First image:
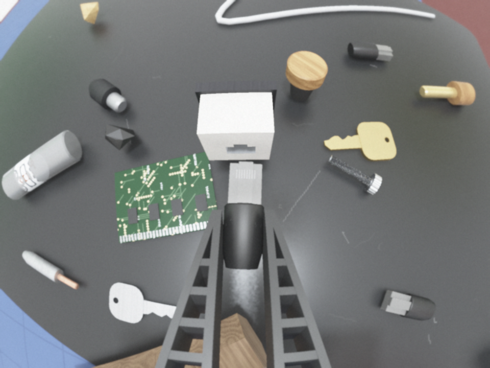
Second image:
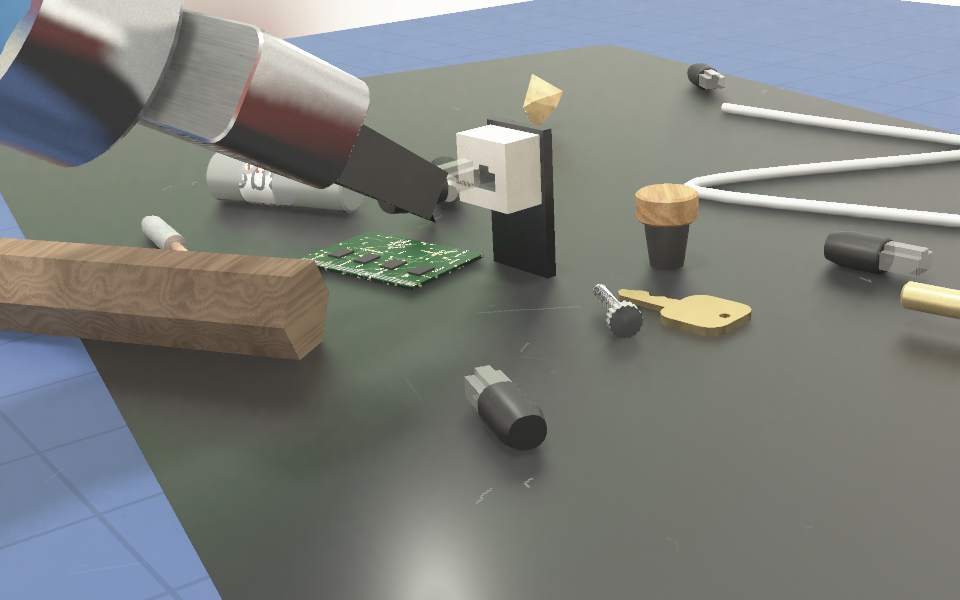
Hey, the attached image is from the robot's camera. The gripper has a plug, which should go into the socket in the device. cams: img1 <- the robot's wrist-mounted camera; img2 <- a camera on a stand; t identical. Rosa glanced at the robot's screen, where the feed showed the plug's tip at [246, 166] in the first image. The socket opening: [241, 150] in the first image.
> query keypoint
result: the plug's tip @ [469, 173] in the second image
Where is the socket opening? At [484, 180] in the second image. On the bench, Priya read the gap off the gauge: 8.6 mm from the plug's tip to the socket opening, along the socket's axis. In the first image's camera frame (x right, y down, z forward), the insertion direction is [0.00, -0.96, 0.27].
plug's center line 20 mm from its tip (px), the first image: [243, 219]
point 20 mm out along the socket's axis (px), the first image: [240, 198]
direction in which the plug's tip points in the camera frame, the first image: [0.04, -0.97, 0.23]
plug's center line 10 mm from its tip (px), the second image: [448, 180]
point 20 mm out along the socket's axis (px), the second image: [442, 192]
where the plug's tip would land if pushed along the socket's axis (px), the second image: [487, 168]
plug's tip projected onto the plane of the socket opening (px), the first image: [245, 145]
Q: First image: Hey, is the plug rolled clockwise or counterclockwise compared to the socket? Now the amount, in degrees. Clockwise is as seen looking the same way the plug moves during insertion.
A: 2° clockwise
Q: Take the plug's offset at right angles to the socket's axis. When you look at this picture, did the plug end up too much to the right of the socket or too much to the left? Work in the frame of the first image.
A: right
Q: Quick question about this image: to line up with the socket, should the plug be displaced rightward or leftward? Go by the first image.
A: It should be displaced leftward.
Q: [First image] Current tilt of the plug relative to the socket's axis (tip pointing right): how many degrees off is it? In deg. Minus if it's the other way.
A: 2
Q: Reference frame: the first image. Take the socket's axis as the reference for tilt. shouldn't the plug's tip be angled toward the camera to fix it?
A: no
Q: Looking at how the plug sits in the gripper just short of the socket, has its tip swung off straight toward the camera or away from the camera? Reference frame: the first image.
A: Its tip has swung 2° toward the camera.
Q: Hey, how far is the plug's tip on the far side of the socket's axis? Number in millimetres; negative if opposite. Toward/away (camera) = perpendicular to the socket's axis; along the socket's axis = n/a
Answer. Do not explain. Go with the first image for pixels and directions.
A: -5
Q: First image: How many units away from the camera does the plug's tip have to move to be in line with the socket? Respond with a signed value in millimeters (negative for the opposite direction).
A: 5
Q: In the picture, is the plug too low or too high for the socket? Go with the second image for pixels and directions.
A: It's too high in the picture.
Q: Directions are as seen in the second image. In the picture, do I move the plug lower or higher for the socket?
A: Move it lower in the picture.
